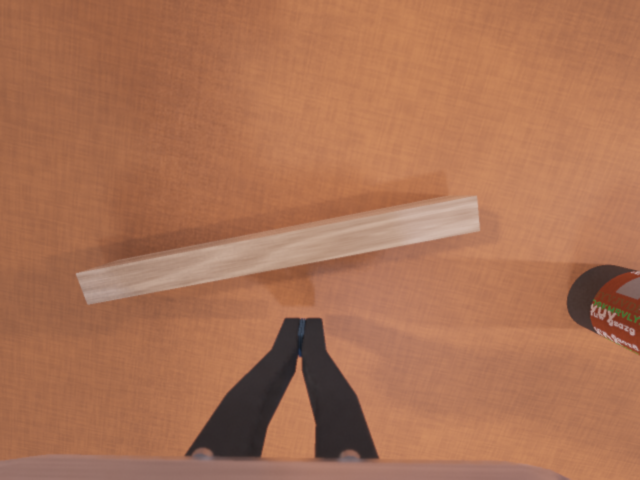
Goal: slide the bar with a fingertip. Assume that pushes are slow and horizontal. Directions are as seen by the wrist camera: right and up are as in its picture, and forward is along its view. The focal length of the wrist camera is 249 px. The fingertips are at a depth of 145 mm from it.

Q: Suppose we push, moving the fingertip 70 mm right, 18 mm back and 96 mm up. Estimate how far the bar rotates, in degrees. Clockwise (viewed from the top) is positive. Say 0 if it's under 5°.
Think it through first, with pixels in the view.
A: The push goes from [303, 328] to [437, 153].
In the view, it goes mostly up.
The center of mass is at [278, 247]. Projected to the push's height, it's at [275, 250].
The push's line passes right of the center of mass.
Pushing up, right of the center of mass, turns it counterclockwise.
Answer: -20
